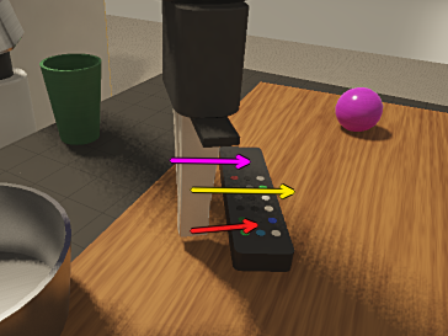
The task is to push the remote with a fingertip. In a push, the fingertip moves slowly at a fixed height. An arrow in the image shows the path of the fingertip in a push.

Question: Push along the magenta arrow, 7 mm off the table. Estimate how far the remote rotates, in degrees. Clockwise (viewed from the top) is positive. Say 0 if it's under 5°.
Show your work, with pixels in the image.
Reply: The push goes from [172, 160] to [247, 161].
In the image, it goes mostly right.
The center of mass is at [249, 198].
The push's line passes above the center of mass.
Pushing right, above the center of mass, turns it clockwise.
Answer: 22
